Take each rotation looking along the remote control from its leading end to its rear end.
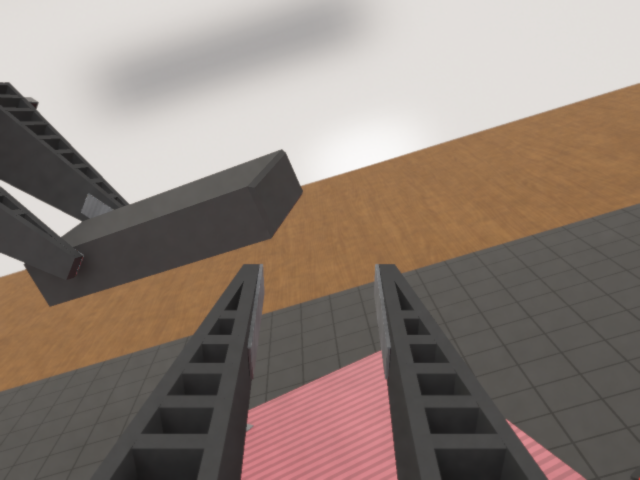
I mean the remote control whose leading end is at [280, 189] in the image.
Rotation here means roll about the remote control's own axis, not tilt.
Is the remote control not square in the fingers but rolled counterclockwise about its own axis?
Yes
